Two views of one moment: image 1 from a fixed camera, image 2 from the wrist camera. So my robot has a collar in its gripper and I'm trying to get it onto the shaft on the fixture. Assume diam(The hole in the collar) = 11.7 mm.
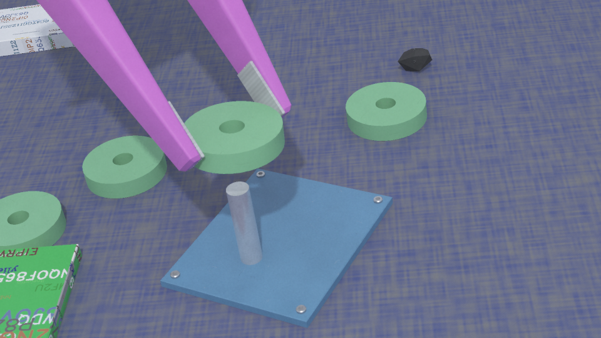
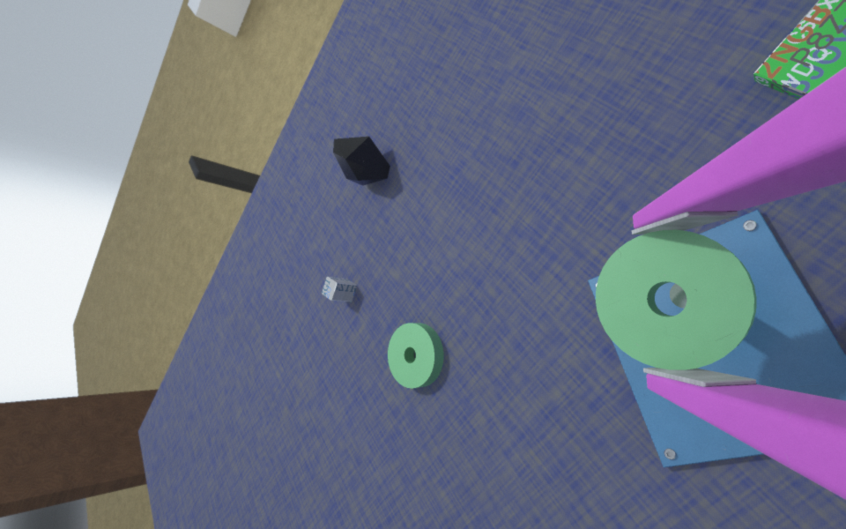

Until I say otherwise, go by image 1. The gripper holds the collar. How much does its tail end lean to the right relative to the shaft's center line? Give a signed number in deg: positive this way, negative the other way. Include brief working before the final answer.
Leading end at (234, 146)
10 mm back along its center line: (232, 127)
If it were straight, that would be at (230, 128)
The difference has a component of 1.2 px to the right
At about 2.23 px/mm, that's 1.2 / 2.23 = 0.5 mm
Its tail end leans asin(0.5 / 10) = 3° that way, so its leading end points to the left
Final answer: 3
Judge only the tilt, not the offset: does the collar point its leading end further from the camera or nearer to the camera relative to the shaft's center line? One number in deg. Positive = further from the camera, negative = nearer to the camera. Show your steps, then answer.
Leading end at (234, 146)
10 mm back along its center line: (232, 127)
If it were straight, that would be at (230, 128)
The difference has a component of 0.4 px further from the camera
At about 1.21 px/mm, that's 0.4 / 1.21 = 0.3 mm
Its tail end leans asin(0.3 / 10) = 2° that way, so its leading end points nearer to the camera
Final answer: -2
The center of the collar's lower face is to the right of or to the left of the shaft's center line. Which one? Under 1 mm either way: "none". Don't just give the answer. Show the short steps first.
Leading end at (234, 146), shaft at (237, 188)
Gap along the axis ≈ 22.4 mm
Pushed straight on, it lands at (242, 185)
Its miss has a component of 5.6 px to the right
Scale that way ≈ 2.15 px/mm
Offset = 5.6 / 2.15 = 2.6 mm
Final answer: right
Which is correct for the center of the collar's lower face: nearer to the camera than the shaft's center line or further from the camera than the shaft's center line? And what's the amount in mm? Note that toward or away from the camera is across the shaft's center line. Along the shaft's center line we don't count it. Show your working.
Leading end at (234, 146), shaft at (237, 188)
Gap along the axis ≈ 22.4 mm
Pushed straight on, it lands at (242, 185)
Its miss has a component of 2.3 px further from the camera
Scale that way ≈ 1.26 px/mm
Offset = 2.3 / 1.26 = 1.8 mm
Final answer: further, 1.8 mm
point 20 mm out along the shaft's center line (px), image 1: (230, 153)
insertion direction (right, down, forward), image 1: [0.13, 0.80, 0.58]
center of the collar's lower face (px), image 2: (673, 299)
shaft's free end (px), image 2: (685, 294)
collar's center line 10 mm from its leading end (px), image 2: (666, 299)
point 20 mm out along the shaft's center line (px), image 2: (673, 290)
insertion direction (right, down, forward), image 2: [0.66, 0.12, 0.74]
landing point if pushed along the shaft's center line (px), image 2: (686, 302)
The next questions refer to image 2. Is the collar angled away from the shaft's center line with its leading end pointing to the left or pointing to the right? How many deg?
0°
